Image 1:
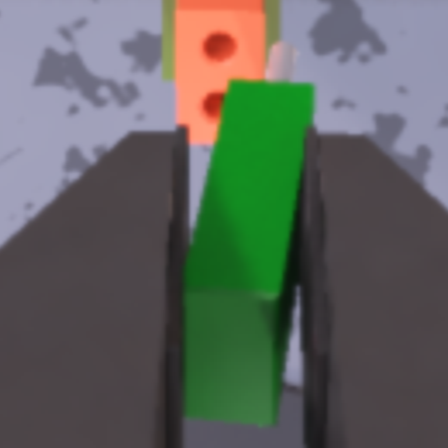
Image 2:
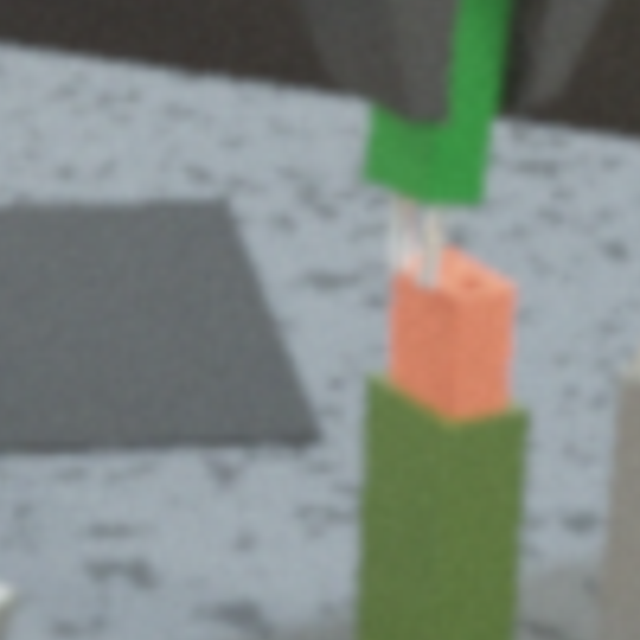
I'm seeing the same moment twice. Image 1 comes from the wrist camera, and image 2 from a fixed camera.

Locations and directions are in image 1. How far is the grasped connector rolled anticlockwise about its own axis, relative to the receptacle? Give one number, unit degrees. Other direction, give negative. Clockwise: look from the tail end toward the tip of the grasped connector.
0

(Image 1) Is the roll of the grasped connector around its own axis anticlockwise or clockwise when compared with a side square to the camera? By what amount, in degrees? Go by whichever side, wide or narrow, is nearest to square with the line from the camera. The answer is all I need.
anticlockwise, 8 degrees

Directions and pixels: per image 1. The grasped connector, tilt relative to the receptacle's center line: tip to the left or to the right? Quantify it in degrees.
right, 7 degrees

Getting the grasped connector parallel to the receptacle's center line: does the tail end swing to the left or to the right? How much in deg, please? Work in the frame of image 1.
right, 7 degrees

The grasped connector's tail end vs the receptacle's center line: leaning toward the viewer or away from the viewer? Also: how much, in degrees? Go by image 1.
away, 4 degrees

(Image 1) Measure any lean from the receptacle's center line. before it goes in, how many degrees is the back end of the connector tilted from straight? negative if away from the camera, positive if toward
-4°

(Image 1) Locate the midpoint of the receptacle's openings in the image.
[219, 78]

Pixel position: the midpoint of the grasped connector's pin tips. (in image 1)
[283, 81]

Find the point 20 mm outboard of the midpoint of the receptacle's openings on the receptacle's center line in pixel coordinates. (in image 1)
[216, 232]

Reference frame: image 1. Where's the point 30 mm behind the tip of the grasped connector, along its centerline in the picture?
[230, 352]

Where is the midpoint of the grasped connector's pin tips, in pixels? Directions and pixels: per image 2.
[412, 277]

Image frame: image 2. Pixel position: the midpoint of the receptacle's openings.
[454, 273]

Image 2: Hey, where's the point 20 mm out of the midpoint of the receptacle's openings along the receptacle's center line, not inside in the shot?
[466, 60]

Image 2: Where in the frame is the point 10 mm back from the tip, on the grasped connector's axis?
[424, 168]

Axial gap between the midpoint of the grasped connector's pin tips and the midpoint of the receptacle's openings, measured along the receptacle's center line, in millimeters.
0 mm

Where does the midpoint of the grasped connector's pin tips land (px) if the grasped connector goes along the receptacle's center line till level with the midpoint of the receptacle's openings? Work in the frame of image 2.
[412, 281]

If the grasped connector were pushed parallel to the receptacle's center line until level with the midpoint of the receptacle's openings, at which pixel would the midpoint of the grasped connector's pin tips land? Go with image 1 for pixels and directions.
[282, 78]
